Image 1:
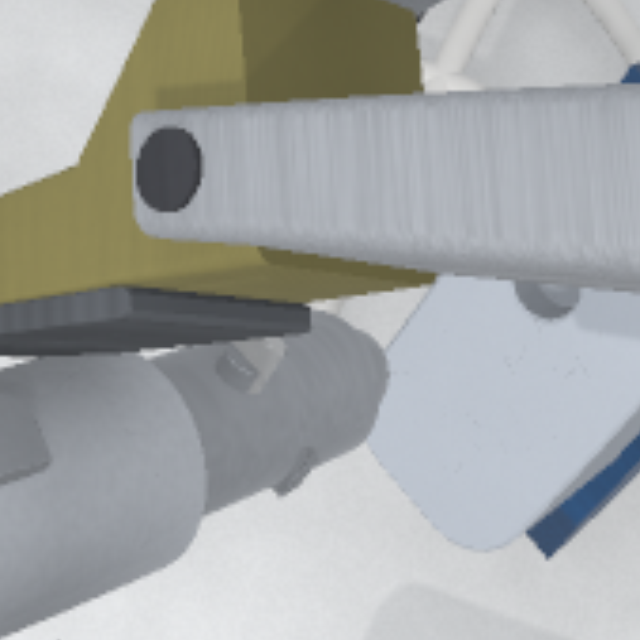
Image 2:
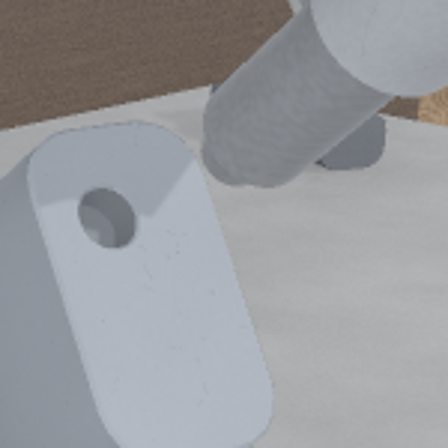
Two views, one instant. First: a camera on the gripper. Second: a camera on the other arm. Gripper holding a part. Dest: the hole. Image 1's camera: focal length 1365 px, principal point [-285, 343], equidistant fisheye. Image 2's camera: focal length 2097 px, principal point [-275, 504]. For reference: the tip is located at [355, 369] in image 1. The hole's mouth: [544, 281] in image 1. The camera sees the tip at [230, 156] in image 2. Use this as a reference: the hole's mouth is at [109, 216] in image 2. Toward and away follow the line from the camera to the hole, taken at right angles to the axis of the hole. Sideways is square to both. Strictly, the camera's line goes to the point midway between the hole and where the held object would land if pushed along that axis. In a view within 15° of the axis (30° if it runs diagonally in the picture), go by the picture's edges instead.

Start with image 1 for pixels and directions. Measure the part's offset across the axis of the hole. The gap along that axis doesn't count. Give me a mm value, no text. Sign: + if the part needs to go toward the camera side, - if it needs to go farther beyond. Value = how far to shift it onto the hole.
6
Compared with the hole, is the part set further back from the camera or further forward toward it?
Further back
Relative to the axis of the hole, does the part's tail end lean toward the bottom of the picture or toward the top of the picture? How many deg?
3° up
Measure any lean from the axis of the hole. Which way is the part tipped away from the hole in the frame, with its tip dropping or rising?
dropping
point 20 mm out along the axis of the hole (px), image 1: [461, 324]
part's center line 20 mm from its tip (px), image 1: [228, 418]
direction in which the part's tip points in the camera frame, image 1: [0.86, -0.20, 0.46]
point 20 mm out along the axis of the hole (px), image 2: [186, 154]
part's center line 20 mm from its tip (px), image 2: [318, 78]
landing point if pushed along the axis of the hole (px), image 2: [102, 255]
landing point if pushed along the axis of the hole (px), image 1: [502, 296]
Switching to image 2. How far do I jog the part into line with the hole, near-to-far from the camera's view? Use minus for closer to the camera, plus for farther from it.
+5 mm
